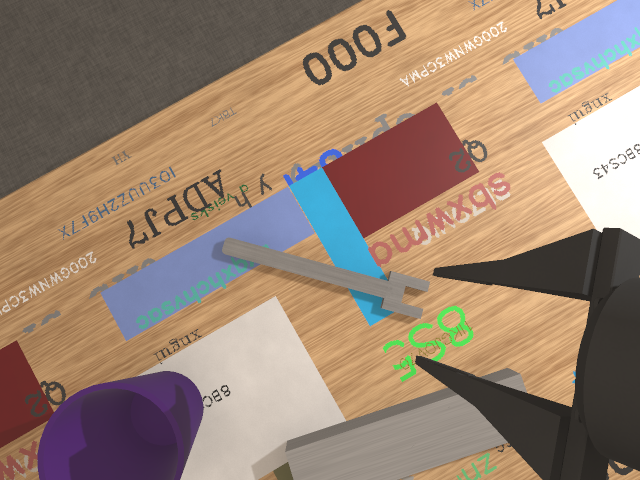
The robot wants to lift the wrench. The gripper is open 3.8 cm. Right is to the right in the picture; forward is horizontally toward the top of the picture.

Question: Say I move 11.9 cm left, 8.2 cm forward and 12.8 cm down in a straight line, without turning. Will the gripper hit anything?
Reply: No.
